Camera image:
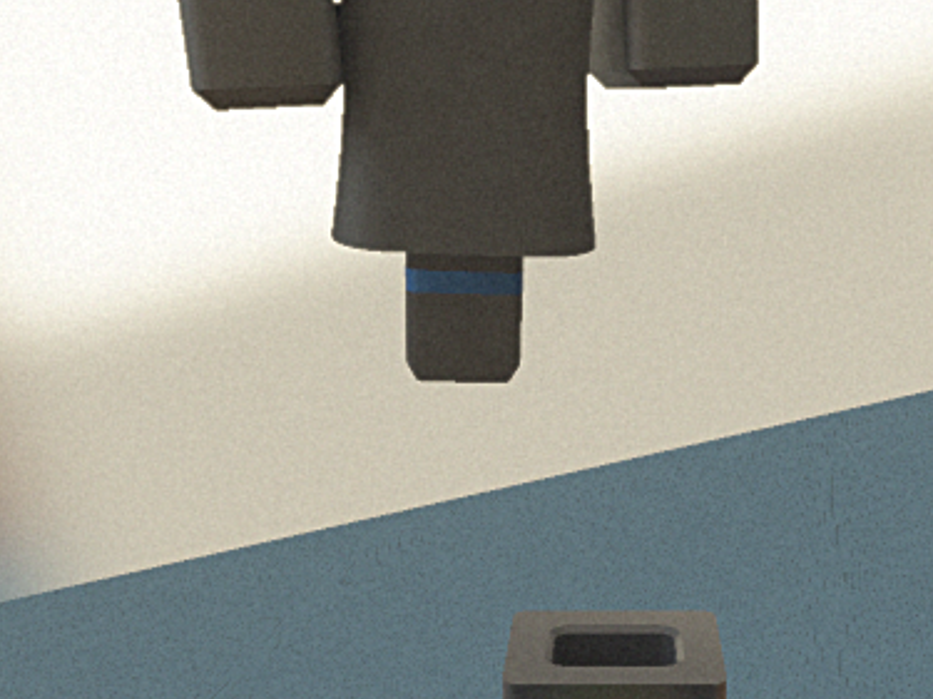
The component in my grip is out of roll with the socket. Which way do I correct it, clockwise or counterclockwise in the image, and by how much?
Clockwise, by 7°.

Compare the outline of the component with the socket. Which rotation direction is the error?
Counterclockwise

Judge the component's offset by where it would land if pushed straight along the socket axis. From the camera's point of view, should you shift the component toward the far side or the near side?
The near side

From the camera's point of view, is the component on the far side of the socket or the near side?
The far side

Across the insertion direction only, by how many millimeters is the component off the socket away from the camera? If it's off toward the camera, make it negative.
+7.0 mm

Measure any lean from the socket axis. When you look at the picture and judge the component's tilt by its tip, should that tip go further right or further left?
The tip should go further right.

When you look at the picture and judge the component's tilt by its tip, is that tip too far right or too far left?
The tip is too far left.

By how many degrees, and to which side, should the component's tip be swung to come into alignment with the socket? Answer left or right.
3 degrees, right

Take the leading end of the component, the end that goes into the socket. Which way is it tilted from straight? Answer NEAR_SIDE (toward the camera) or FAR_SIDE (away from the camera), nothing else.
FAR_SIDE

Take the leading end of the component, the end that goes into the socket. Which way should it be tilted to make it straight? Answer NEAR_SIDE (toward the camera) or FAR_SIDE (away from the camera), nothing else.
NEAR_SIDE

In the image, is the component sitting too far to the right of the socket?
No

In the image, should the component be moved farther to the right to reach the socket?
Yes

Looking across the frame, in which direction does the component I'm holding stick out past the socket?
To the left.
